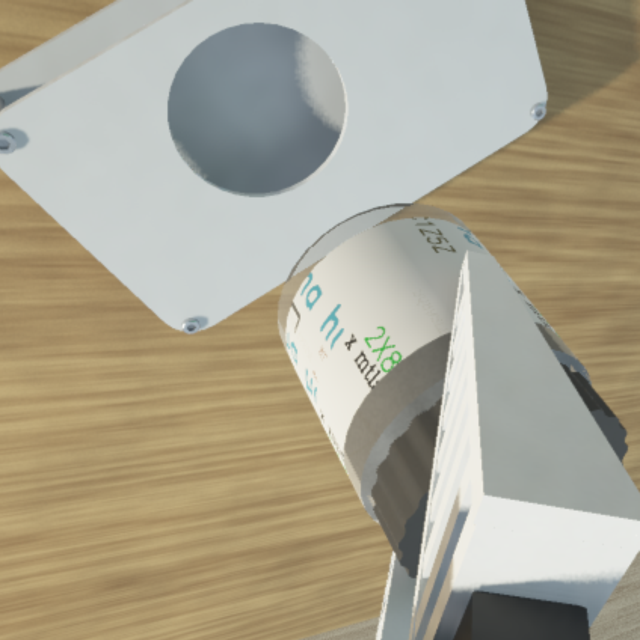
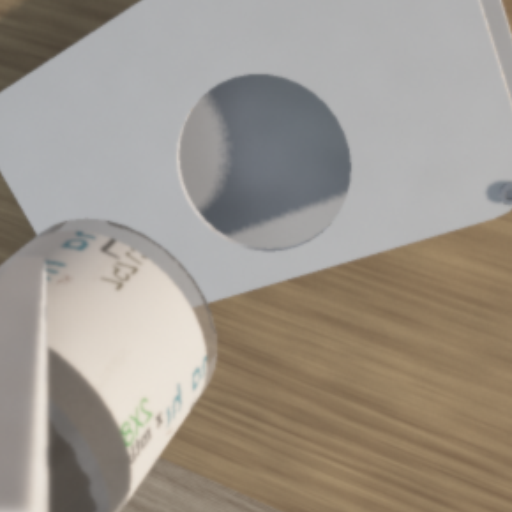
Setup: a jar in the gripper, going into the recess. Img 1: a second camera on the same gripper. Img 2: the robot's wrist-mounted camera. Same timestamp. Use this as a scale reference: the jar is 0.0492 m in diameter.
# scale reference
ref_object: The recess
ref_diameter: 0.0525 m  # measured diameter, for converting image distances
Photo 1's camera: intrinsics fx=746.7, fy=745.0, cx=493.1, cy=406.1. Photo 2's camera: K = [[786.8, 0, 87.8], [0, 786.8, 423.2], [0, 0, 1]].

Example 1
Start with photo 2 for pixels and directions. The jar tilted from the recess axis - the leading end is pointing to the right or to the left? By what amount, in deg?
0 degrees
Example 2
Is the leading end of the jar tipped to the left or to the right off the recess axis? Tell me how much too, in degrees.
0 degrees
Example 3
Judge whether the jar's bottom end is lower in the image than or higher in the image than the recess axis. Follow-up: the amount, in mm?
0 mm
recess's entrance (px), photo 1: (262, 116)
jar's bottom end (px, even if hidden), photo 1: (382, 294)
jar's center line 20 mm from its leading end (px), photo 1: (418, 350)
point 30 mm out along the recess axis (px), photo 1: (295, 167)
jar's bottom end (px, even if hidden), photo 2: (115, 320)
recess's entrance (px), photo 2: (259, 168)
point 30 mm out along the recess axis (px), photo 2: (220, 211)
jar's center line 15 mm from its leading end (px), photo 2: (81, 357)
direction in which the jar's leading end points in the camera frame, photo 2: [0.48, -0.59, 0.65]
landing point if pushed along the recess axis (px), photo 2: (255, 167)
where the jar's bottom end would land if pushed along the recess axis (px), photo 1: (266, 117)
